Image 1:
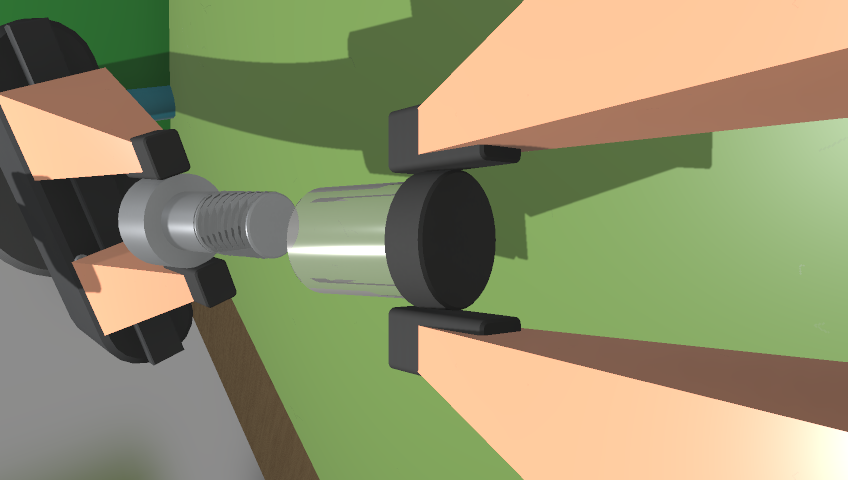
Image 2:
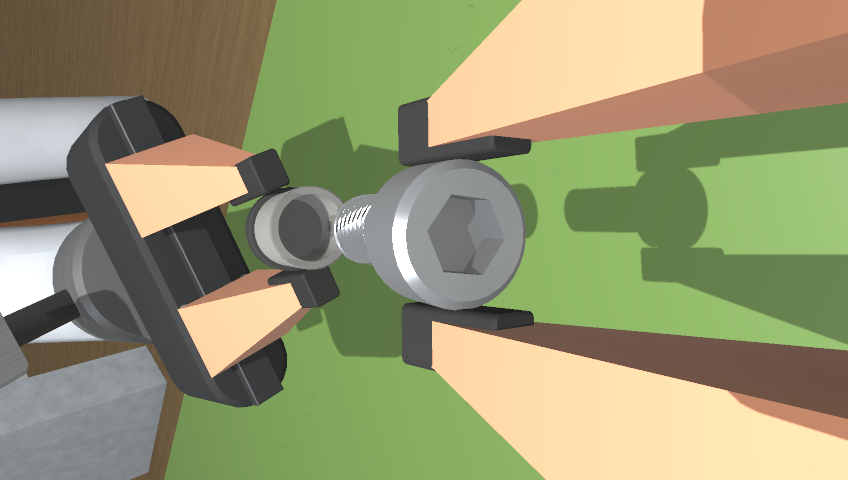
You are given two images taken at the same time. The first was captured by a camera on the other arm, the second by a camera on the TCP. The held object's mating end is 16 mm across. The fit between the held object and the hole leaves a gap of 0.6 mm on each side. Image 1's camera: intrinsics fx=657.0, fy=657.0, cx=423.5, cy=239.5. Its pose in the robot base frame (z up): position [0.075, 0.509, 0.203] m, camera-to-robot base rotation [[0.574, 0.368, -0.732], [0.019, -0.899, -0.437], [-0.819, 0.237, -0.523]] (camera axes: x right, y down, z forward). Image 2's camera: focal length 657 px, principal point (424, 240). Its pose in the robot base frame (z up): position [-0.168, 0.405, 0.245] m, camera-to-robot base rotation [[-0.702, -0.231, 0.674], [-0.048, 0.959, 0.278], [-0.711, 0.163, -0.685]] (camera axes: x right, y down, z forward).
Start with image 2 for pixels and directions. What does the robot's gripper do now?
Swing the held object's rear end 2° left and 2° toward the top of the picture, pivoting on its leading end. Shift the held object 7.1 mm left and 0.6 mm toward the top of the picture. Then push it straight in.
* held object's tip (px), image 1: (275, 225)
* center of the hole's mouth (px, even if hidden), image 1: (325, 240)
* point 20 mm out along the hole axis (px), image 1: (260, 240)
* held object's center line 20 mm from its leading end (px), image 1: (222, 222)
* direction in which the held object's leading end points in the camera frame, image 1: [0.80, 0.05, -0.60]
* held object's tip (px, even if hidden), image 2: (365, 228)
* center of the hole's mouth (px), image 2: (312, 227)
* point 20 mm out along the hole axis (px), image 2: (332, 226)
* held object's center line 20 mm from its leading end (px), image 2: (399, 231)
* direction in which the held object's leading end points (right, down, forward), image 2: [-0.42, -0.04, 0.91]
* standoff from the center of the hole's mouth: 22.1 mm
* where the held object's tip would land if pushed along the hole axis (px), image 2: (339, 230)
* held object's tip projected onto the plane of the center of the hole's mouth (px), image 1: (346, 223)
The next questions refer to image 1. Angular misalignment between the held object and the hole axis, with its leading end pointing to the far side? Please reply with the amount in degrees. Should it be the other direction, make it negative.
-1
